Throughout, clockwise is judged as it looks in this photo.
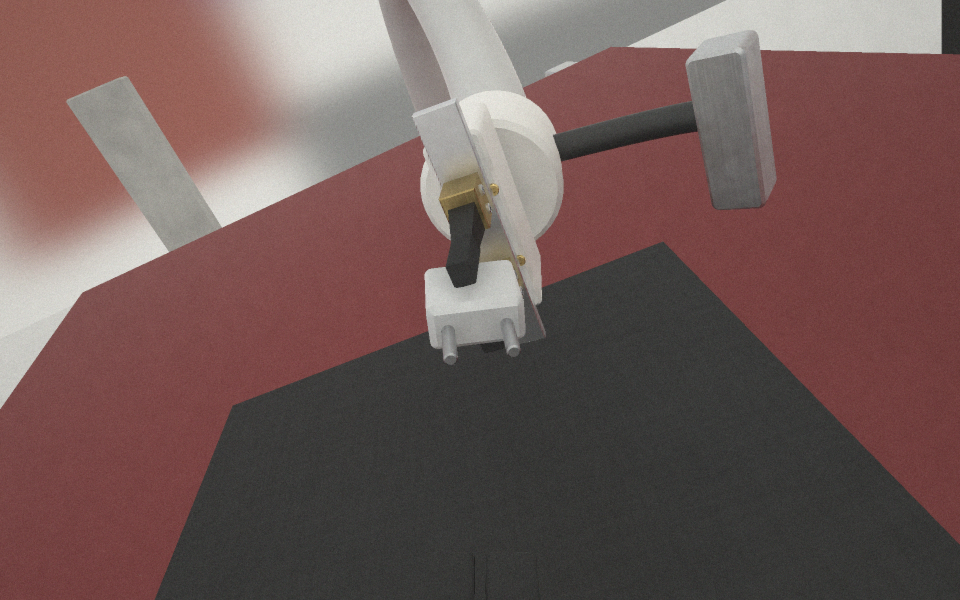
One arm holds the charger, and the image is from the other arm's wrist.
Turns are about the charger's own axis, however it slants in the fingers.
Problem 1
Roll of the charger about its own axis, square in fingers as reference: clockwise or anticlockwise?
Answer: clockwise
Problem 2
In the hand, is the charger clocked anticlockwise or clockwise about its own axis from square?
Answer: clockwise
